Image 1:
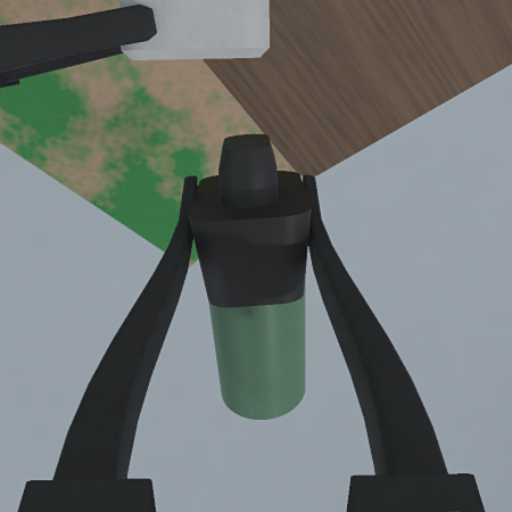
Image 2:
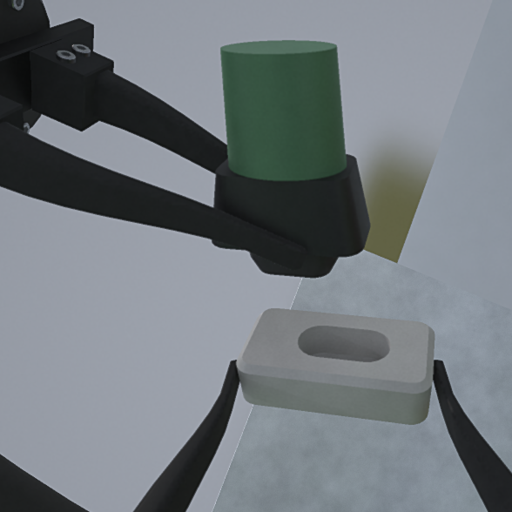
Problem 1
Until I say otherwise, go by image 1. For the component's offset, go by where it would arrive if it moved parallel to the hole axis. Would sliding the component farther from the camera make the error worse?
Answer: No

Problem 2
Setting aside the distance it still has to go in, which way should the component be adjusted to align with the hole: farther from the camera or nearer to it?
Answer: Farther

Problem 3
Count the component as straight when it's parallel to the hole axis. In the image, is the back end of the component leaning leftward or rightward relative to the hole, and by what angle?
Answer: Rightward, 3°

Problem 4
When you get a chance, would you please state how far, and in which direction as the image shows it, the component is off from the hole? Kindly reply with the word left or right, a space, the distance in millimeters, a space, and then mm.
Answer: right 10.0 mm

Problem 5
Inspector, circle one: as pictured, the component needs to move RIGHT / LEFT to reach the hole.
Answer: Left

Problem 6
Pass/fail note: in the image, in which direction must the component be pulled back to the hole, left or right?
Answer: Left
